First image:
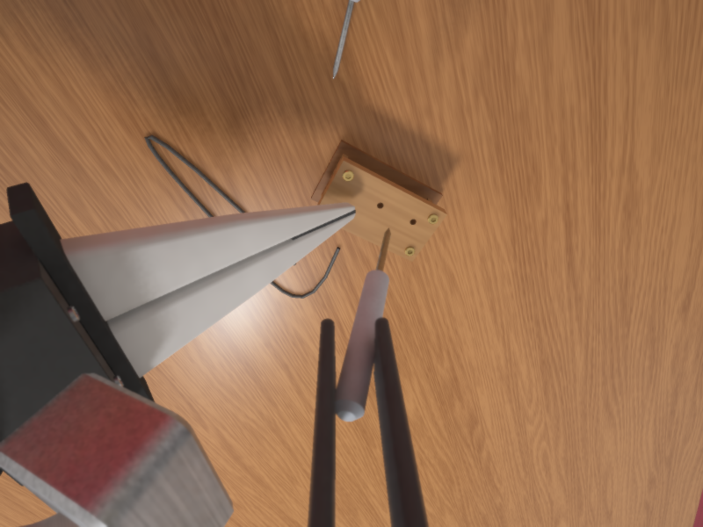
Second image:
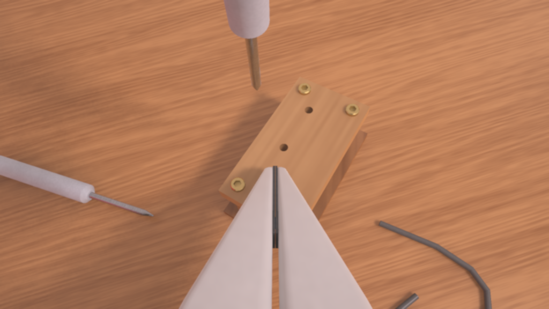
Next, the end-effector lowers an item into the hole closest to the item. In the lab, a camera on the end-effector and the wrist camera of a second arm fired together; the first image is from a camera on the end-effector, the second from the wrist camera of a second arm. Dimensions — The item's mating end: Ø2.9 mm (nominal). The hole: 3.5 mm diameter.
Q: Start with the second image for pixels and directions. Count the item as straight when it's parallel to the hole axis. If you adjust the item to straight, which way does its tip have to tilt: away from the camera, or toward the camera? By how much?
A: Toward the camera, 14 degrees

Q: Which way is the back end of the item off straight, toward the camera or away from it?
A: Toward the camera, by 14°.

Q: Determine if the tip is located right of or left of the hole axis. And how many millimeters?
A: left, 6 mm

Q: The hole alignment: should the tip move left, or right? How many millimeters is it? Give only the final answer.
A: right, 6 mm

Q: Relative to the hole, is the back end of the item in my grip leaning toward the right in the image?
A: Yes

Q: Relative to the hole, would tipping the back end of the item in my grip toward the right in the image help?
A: No

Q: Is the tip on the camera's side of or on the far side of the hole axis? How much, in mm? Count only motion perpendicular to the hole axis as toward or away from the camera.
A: far side, 1 mm

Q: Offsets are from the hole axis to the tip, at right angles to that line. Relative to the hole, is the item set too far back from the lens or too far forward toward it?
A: Too far back from the lens, 1 mm.

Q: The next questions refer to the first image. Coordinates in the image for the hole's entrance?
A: (380, 205)

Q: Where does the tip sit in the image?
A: (388, 228)

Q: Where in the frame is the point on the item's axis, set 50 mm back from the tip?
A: (370, 307)

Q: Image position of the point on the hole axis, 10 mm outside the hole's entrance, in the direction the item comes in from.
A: (382, 214)

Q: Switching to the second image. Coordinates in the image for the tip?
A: (257, 89)

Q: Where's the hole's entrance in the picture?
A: (283, 147)

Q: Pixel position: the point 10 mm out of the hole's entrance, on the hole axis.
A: (282, 134)

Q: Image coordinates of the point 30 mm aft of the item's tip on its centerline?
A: (250, 33)

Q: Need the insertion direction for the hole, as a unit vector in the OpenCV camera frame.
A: [0.07, 0.46, 0.89]

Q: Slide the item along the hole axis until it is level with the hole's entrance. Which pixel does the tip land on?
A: (268, 147)

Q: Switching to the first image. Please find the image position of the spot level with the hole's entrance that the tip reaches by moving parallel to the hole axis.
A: (380, 194)

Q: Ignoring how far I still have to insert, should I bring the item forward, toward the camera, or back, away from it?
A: I should bring it back.

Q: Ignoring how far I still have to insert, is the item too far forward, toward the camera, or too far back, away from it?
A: It's too far forward.
